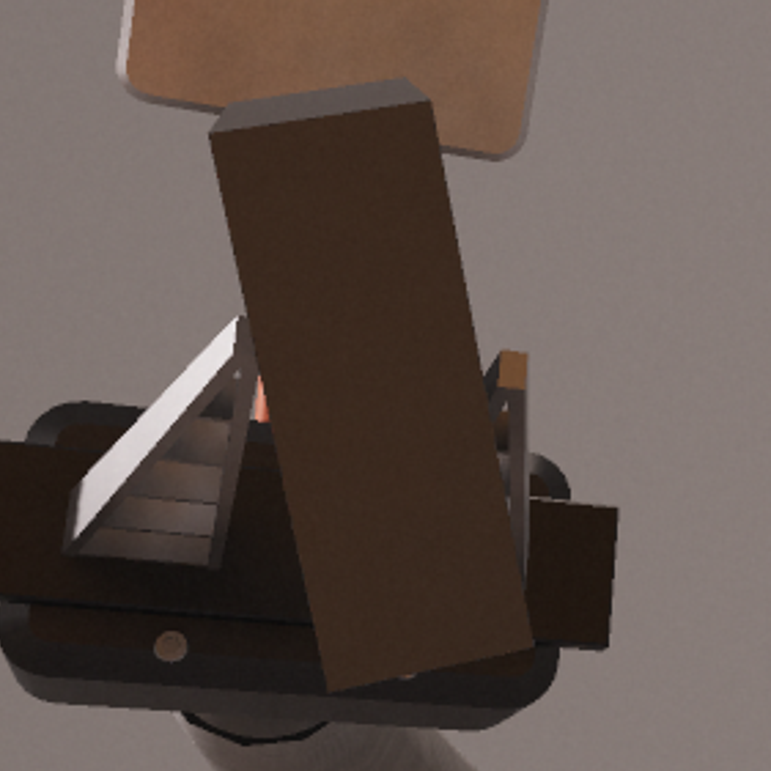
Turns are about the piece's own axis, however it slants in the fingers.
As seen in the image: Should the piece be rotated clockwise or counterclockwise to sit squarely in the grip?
Clockwise
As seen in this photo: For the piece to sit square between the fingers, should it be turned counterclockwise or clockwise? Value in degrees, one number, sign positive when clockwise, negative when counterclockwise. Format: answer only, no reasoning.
19
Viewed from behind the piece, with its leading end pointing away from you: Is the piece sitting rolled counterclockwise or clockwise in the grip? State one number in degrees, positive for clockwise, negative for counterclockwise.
19
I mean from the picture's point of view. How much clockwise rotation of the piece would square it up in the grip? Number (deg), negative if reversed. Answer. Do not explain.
19
